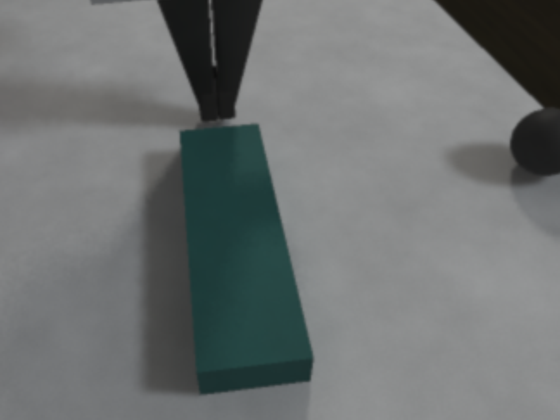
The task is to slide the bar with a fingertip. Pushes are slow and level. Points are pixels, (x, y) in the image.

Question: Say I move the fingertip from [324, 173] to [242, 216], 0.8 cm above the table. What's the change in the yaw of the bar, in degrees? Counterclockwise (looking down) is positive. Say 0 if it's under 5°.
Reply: 14
